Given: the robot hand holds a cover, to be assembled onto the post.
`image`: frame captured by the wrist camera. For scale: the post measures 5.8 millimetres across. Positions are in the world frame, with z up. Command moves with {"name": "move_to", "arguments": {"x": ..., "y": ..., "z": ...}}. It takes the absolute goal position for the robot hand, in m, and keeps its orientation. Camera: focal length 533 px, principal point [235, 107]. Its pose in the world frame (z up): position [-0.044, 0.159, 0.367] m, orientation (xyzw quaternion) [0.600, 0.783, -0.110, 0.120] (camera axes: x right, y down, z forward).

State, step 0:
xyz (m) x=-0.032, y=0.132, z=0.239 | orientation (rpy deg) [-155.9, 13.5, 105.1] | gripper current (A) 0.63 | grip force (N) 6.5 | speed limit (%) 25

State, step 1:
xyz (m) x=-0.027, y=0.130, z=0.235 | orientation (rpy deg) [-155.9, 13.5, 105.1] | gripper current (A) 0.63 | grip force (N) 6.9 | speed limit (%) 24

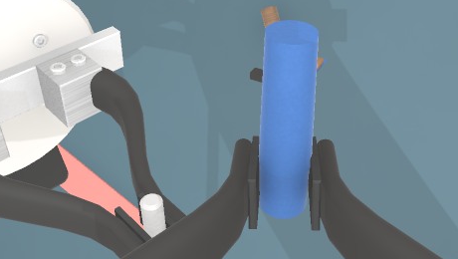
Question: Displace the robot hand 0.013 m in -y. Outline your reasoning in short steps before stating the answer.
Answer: Now at x=-0.027, y=0.130, z=0.235
Move by x=0.000, y=-0.013, z=0.000
x: -0.027 + 0.000 = -0.027
y: 0.130 - 0.013 = 0.117
z: 0.235 + 0.000 = 0.235
Answer: {"name": "move_to", "arguments": {"x": -0.027, "y": 0.117, "z": 0.235}}

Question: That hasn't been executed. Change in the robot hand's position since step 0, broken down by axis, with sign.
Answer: x=0.005, y=-0.002, z=-0.004

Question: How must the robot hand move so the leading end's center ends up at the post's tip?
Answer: {"name": "move_to", "arguments": {"x": -0.019, "y": 0.099, "z": 0.244}}
